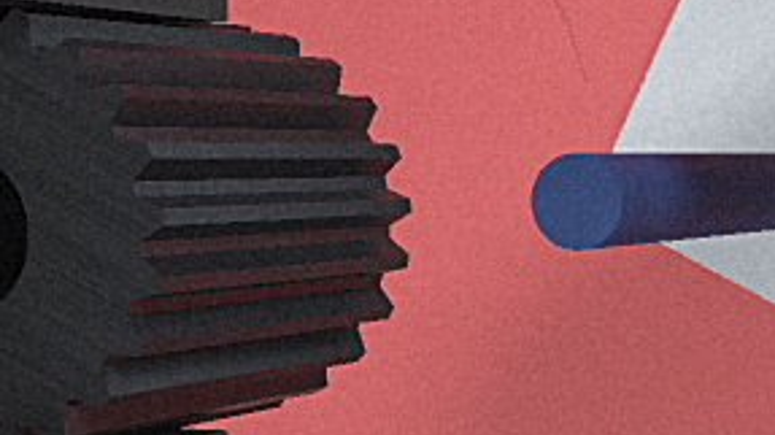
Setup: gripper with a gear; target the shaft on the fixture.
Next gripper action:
It's lined up and straight, so slide it straight on.
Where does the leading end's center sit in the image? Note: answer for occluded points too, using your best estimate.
(235, 219)
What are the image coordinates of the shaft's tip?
(575, 201)
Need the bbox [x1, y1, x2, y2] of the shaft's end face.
[530, 153, 621, 250]
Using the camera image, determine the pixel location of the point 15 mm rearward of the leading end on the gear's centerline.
(28, 229)
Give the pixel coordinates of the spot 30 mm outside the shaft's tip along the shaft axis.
(337, 214)
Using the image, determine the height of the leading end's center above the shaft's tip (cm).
3.95 cm
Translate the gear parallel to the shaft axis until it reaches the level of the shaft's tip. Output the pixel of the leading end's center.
(577, 201)
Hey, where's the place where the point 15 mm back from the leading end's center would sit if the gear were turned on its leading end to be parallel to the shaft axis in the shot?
(28, 229)
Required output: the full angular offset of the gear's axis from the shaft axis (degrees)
0°
